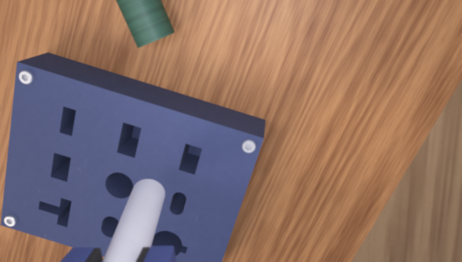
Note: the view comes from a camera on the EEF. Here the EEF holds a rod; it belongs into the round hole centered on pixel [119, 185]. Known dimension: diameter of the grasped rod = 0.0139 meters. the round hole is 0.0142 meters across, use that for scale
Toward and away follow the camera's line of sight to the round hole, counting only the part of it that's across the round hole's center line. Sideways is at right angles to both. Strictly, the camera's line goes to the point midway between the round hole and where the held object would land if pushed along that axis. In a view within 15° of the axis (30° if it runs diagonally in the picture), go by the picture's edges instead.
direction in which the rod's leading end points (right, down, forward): [0.00, -0.41, 0.91]
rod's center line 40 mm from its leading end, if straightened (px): [115, 245]
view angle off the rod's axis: 33 deg
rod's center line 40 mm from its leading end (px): [128, 253]
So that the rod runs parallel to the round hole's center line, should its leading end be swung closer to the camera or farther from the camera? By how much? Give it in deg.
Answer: 0 deg
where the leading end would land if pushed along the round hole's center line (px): [162, 170]
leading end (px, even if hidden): [149, 191]
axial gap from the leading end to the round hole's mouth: 22 mm
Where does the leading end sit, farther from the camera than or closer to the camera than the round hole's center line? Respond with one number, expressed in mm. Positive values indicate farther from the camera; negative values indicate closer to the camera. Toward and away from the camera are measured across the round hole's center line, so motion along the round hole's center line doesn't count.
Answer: -21
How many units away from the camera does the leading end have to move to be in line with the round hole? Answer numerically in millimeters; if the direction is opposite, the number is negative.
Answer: +21
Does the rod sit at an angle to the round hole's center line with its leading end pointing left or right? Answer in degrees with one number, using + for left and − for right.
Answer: +7
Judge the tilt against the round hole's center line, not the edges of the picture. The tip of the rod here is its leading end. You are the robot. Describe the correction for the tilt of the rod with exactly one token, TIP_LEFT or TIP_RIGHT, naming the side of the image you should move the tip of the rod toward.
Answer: TIP_RIGHT
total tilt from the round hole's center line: 7 deg
